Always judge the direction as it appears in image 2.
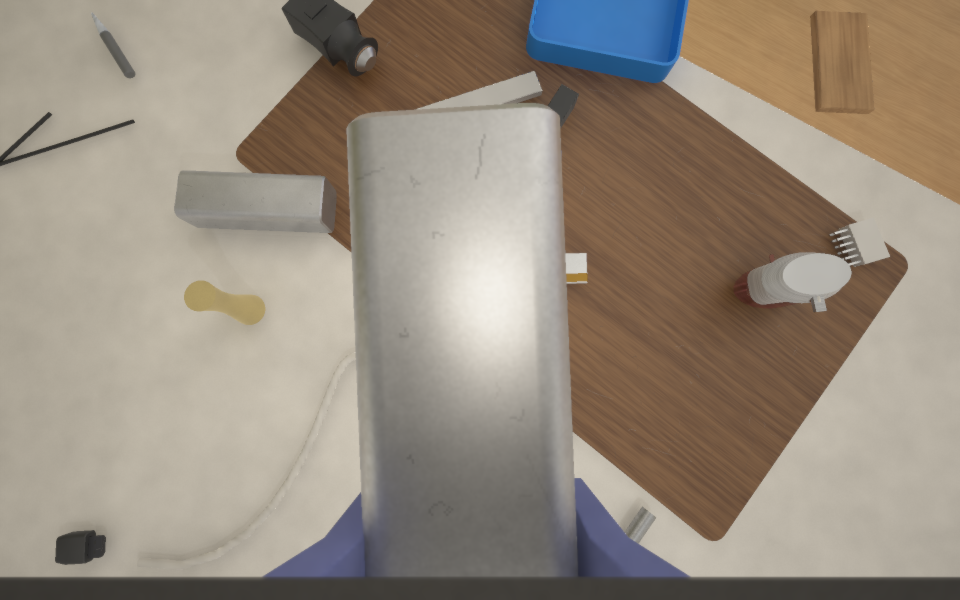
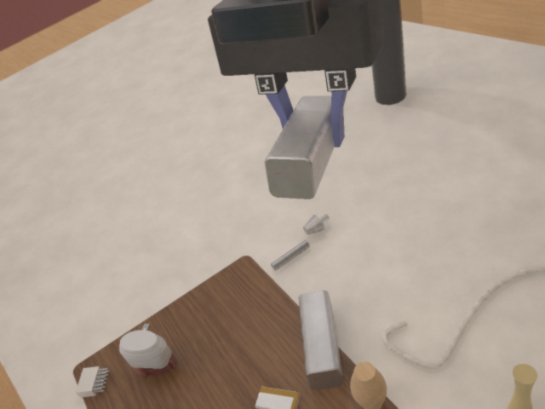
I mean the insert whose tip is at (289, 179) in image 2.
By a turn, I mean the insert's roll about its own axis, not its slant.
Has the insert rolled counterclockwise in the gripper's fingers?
No
